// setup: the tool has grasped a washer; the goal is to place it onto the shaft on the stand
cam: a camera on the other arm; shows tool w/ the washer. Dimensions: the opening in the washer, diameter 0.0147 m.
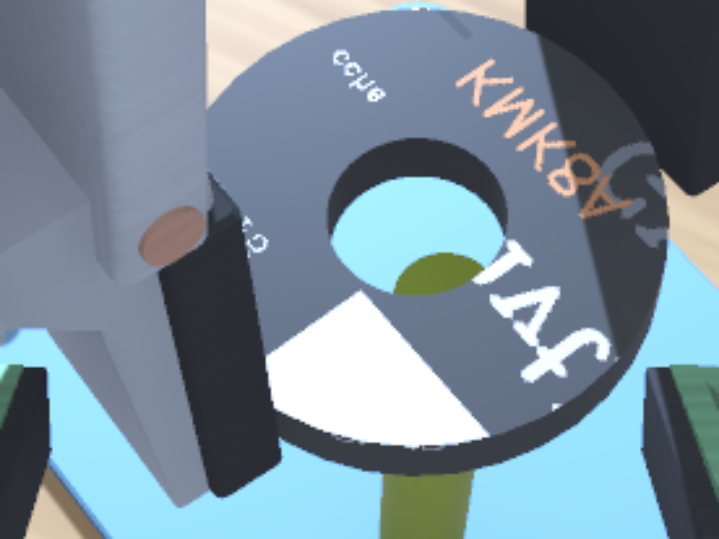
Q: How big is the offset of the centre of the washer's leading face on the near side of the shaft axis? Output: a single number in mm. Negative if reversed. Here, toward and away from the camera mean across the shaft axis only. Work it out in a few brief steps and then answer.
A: Bottom at [417, 252], shaft at [446, 300]
Gap along the axis ≈ 2.0 mm
Pushed straight on, it lands at [416, 263]
Its miss has a component of 33.4 px to the far side
Scale that way ≈ 10.55 px/mm
Offset = 33.4 / 10.55 = 3.2 mm
Answer: -3.2
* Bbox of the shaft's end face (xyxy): [392, 252, 500, 348]
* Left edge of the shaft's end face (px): [392, 295]
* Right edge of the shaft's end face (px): [500, 305]
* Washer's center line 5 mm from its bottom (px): [417, 223]
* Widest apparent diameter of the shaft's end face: 108 px
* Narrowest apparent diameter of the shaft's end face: 95 px
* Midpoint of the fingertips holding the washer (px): [410, 232]
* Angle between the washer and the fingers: 5°
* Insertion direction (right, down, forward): [-0.01, 0.47, 0.88]
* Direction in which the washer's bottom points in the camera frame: [0.04, 0.47, 0.88]
